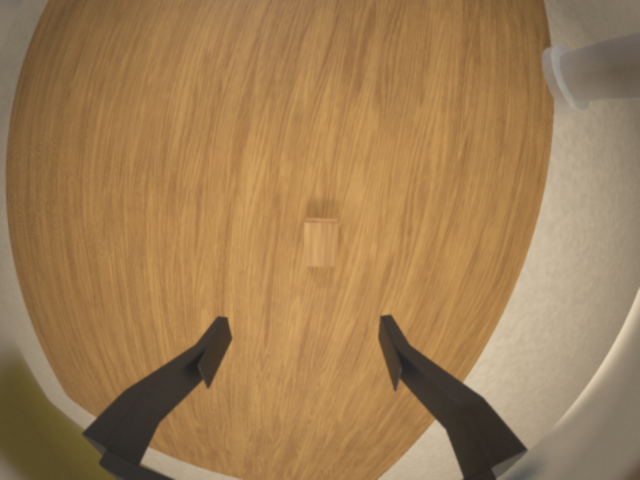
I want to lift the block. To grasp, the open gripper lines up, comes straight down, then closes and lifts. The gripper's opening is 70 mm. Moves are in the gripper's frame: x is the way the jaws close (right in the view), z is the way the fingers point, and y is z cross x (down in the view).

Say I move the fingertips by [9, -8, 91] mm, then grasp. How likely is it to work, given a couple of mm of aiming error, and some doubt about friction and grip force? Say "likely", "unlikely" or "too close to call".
too close to call
